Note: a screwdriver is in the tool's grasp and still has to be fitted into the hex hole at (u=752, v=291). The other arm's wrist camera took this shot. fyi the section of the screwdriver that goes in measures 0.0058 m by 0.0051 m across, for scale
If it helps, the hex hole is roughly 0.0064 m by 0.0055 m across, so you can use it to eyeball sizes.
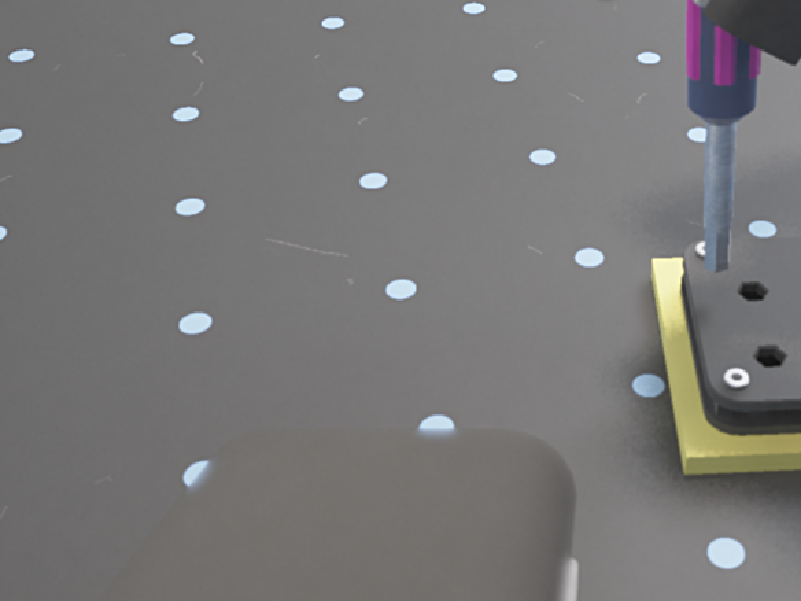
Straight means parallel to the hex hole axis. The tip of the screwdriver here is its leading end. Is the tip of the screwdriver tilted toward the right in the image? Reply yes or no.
yes
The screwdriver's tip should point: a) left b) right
a
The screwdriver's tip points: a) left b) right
b
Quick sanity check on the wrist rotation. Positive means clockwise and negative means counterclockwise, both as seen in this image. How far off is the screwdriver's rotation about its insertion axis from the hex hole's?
-16°
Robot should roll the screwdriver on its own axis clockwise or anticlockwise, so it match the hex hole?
clockwise
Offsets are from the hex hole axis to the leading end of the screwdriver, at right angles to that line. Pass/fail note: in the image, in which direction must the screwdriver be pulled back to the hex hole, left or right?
Right
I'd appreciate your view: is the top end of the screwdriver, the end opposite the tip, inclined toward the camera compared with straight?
No
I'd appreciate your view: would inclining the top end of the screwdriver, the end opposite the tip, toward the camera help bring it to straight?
Yes
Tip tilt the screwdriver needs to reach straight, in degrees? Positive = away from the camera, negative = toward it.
+3°
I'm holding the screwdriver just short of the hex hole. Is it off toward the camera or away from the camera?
It's off toward the camera.
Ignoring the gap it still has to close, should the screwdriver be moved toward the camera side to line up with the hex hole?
No
